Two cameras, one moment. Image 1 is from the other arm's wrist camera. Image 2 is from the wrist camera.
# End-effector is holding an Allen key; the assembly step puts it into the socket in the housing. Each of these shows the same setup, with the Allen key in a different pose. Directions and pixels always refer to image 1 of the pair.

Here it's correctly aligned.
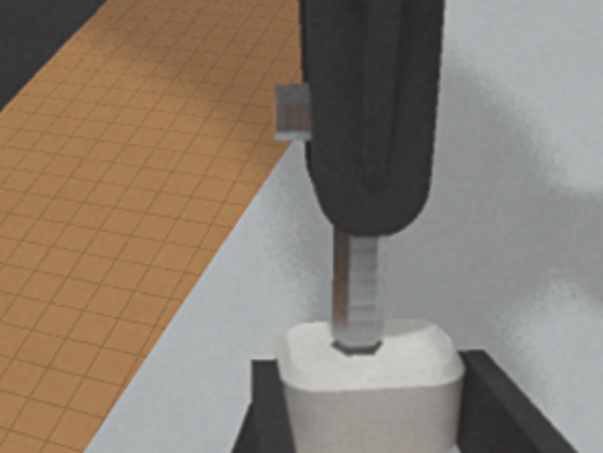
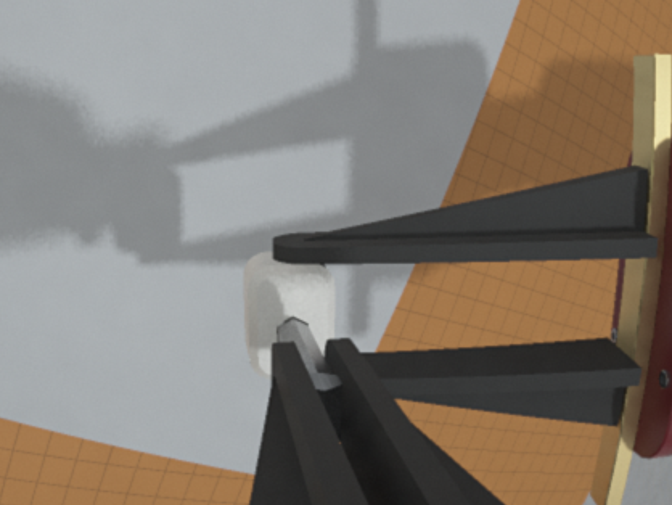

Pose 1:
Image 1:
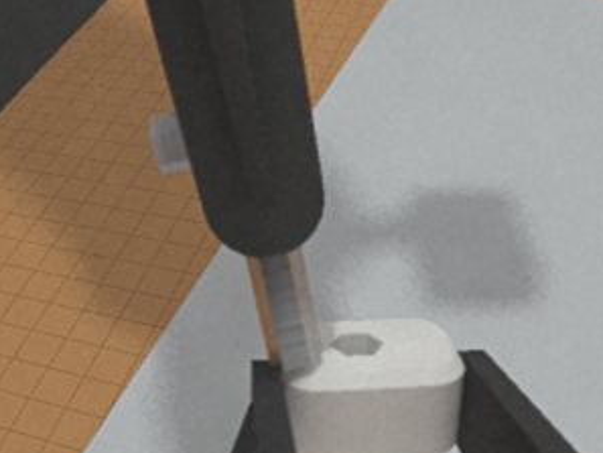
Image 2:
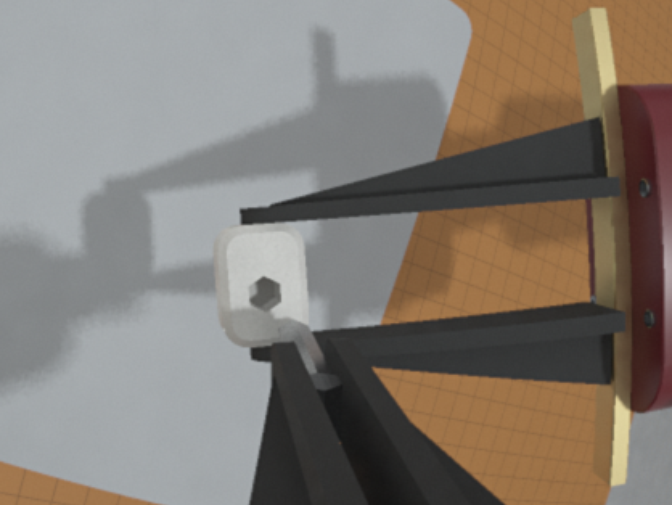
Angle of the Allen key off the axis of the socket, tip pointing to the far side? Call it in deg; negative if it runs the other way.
-2
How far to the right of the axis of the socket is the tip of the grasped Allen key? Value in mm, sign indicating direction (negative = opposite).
-9.7
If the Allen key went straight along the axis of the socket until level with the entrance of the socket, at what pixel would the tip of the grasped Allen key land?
(296, 365)
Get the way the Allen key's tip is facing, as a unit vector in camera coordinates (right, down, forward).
[0.20, 0.93, 0.32]
